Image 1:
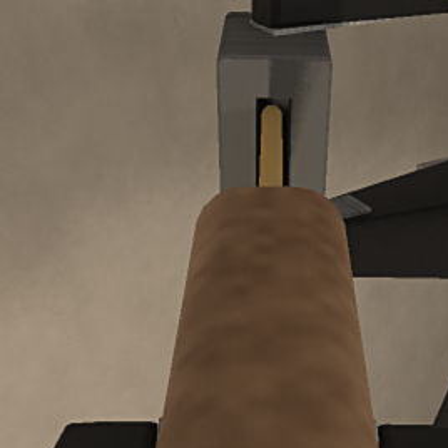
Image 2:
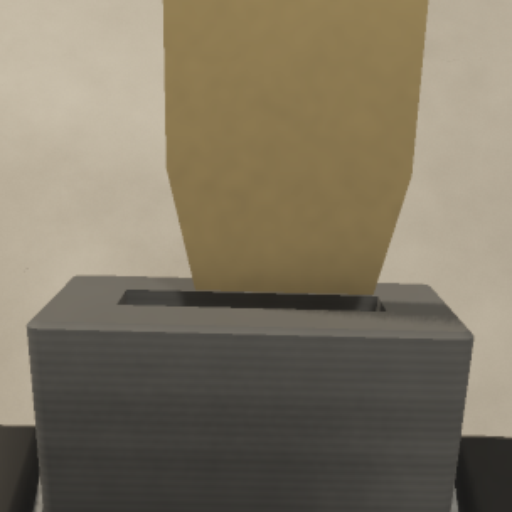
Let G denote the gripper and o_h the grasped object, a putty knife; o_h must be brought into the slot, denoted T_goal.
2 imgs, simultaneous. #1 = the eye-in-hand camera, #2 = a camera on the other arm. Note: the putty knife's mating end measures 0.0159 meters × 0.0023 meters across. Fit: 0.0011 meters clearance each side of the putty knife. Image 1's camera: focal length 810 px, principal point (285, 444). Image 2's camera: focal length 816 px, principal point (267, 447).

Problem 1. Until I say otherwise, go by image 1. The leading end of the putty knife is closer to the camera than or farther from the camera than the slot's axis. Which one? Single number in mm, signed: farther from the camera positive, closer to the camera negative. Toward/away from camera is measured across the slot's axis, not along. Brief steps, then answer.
Image 1: tip at (271, 153), slot at (273, 168)
Image 2: tip at (284, 290), slot at (252, 300)
Let g be the gap along the axis, d the offset away from image 1's camera, and s the offset to the right in image 1
s ≈ -0.2 mm
In image 1 it looks -1.8 mm out along the axis: 0.36 g + 0.93 d = -1.8
In image 2 it looks 0.7 mm out along the axis: 0.97 g - 0.23 s = 0.7
Solving: g = 0.7 mm, d = -2.2 mm
Answer: -2.2
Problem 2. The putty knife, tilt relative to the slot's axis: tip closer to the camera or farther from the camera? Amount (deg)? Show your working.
If it were straight, the putty knife would be seen about 20° from end-on
It's seen about 20° from end-on
Its tail end leans 20 - 20 = 0°
Answer: 0°
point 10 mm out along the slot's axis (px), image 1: (272, 198)
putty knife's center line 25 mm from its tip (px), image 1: (270, 237)
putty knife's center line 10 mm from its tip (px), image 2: (290, 138)
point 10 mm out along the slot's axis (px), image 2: (255, 148)
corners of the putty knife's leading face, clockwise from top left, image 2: (196, 286), (371, 291), (373, 294), (195, 290)
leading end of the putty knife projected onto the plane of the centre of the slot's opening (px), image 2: (283, 300)
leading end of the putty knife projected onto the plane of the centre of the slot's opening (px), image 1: (271, 151)
